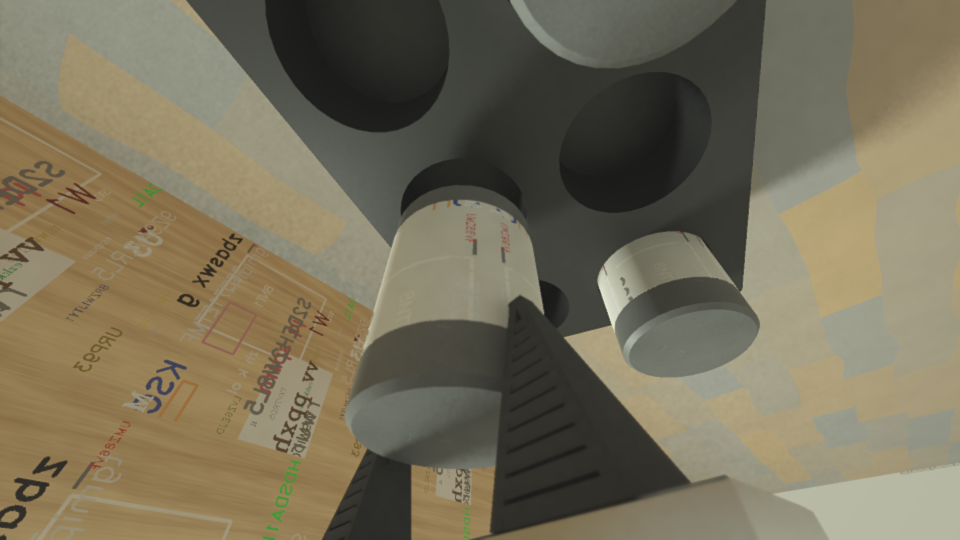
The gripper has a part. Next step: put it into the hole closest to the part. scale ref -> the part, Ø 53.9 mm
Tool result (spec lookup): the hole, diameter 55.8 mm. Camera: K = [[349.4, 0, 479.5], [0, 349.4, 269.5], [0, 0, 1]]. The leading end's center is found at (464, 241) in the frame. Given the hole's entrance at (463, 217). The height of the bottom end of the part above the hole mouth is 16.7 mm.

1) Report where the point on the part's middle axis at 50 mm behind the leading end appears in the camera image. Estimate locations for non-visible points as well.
(458, 343)
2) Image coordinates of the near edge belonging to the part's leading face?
(467, 187)
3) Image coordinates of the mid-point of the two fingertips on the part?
(453, 353)
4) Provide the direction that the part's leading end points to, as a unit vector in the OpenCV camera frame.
[0.00, -0.69, 0.72]
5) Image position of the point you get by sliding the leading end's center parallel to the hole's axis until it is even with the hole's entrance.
(465, 217)
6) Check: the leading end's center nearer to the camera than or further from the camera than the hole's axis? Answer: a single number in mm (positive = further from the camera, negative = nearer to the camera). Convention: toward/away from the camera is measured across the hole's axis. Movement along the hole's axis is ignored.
-0.2
